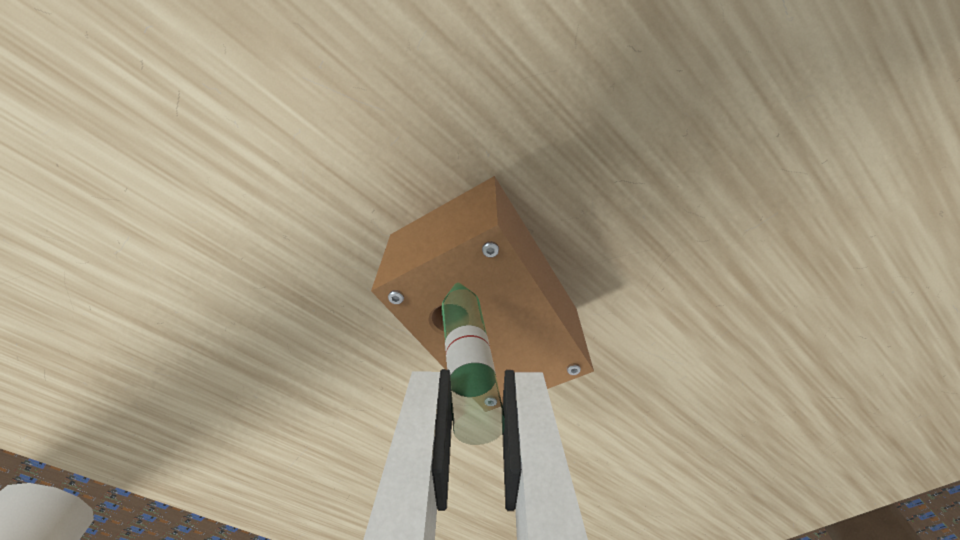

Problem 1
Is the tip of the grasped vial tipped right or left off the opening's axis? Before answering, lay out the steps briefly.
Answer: Tip at (458, 286)
30 mm back along its center line: (469, 361)
If it were straight, that would be at (451, 368)
The difference has a component of 17.0 px right
At about 4.56 px/mm, that's 17.0 / 4.56 = 3.7 mm
Its back end leans asin(3.7 / 30) = 7° that way, so its tip points left
Final answer: left
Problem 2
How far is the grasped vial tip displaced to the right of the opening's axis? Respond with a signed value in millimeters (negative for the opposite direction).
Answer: 1.4
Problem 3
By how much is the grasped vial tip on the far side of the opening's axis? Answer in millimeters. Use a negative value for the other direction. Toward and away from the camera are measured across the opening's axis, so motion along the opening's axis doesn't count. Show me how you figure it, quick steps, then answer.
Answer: Tip at (458, 286), opening at (450, 320)
Gap along the axis ≈ 8.1 mm
Pushed straight in, it lands at (459, 269)
Its miss has a component of 51.3 px to the near side
Scale that way ≈ 2.55 px/mm
Offset = 51.3 / 2.55 = 20.1 mm
Final answer: -20.1
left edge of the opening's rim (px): (431, 319)
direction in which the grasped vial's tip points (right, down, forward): [-0.13, -0.52, 0.85]
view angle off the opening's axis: 42°
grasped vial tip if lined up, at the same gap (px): (448, 338)
